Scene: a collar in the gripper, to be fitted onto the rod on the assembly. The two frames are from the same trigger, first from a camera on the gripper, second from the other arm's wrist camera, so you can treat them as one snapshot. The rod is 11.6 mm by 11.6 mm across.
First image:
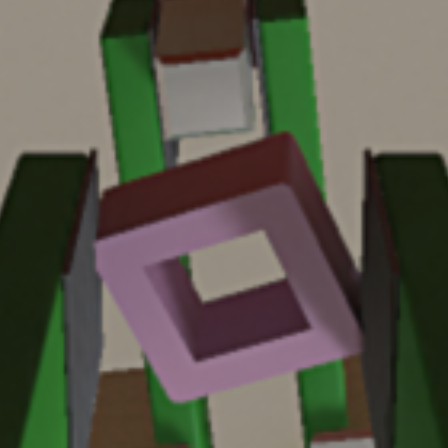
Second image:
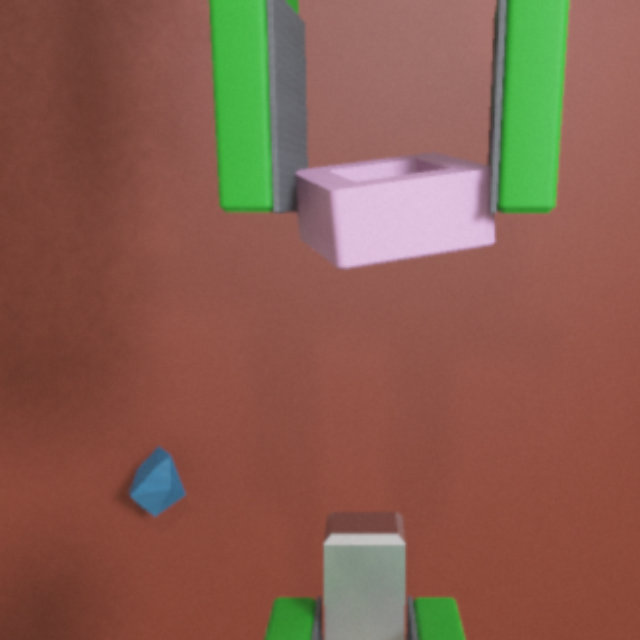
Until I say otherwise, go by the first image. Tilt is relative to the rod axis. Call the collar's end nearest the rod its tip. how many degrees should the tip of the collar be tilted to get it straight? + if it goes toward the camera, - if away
-10°
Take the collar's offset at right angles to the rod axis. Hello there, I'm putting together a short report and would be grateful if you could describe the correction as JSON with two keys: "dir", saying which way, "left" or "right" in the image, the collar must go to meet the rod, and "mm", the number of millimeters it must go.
{"dir": "left", "mm": 3.7}
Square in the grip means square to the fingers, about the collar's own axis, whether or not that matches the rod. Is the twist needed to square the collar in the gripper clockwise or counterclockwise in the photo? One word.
clockwise
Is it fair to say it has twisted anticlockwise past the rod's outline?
Yes
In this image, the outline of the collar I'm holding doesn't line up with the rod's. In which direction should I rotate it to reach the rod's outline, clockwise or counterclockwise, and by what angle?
Clockwise, 17°.
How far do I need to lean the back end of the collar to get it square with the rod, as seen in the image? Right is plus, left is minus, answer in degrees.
4°
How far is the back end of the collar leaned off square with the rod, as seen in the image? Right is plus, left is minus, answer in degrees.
-4°
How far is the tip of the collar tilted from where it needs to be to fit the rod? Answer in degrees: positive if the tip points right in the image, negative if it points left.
+4°
